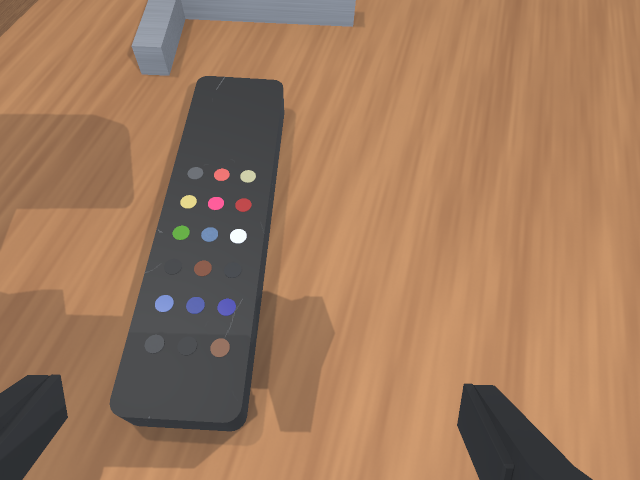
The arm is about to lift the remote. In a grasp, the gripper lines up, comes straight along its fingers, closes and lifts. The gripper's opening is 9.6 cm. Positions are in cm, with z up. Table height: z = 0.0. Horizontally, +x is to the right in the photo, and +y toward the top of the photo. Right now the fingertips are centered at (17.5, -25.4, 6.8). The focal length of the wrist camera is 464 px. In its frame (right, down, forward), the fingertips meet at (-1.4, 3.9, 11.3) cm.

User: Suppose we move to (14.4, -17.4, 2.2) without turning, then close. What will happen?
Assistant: It slips out as the fingers close.
